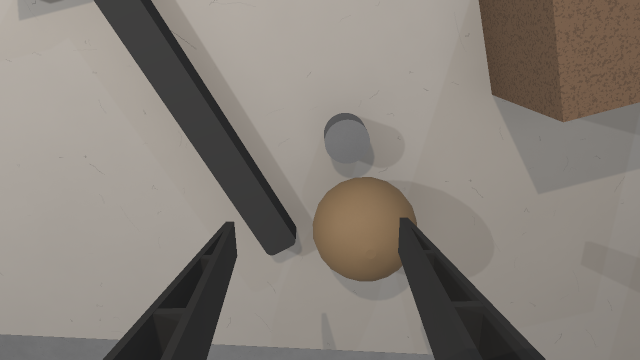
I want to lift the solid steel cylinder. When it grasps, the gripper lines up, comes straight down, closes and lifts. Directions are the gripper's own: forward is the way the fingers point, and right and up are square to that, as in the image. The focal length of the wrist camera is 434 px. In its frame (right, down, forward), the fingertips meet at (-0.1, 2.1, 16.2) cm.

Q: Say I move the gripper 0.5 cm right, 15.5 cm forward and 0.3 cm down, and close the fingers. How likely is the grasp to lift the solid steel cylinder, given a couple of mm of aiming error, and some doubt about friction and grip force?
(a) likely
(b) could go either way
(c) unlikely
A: b
